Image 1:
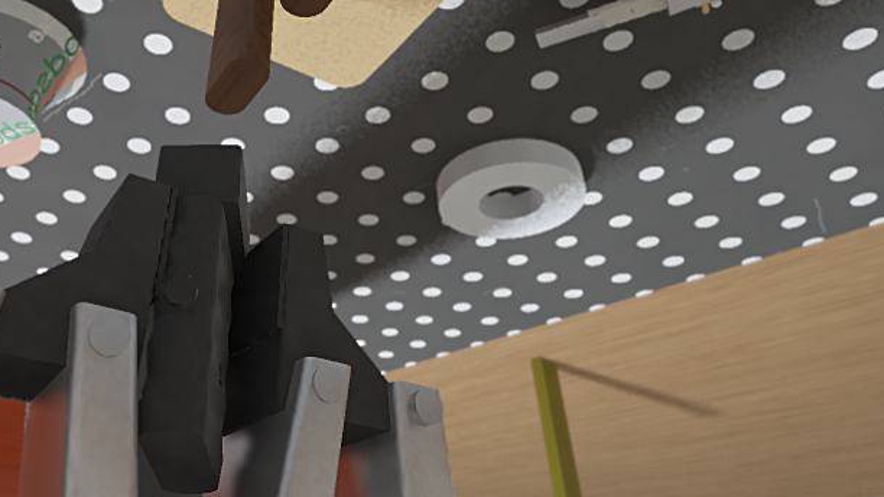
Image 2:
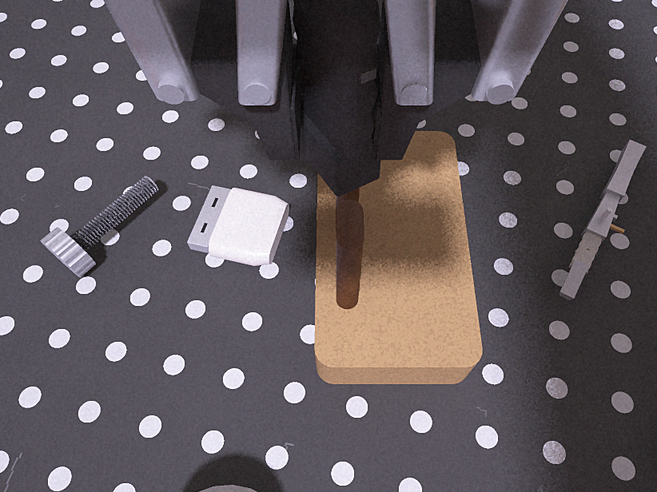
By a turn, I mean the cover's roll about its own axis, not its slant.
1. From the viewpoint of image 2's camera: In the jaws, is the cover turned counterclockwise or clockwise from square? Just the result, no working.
counterclockwise

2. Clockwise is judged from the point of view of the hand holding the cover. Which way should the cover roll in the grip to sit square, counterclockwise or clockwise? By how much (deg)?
30.6 degrees clockwise

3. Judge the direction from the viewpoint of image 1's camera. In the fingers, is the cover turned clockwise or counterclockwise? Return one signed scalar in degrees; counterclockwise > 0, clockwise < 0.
30.6

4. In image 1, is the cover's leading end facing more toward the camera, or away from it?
away

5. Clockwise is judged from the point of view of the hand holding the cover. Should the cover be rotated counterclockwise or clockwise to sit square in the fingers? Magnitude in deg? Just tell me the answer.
30.6 degrees clockwise
